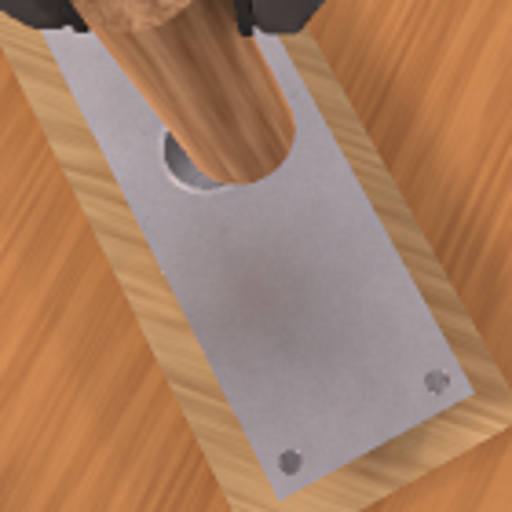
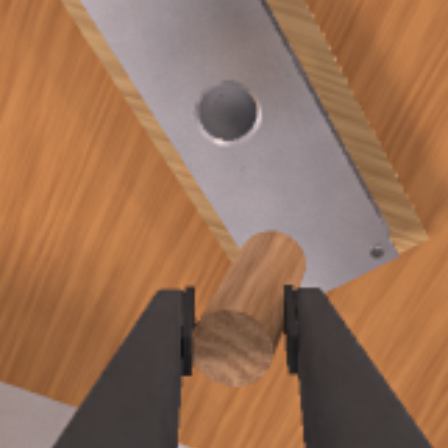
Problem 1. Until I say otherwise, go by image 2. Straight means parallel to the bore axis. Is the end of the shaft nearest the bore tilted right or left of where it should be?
right

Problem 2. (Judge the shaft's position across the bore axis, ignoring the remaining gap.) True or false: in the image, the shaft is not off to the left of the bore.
True

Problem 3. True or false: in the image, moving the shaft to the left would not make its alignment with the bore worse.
True

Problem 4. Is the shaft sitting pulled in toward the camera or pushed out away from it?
Pushed out away from the camera, 15 mm.

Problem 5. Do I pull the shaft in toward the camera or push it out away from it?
Pull it in toward the camera, 15 mm.

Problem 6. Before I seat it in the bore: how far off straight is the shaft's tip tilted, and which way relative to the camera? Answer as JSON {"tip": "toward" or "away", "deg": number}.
{"tip": "away", "deg": 8}
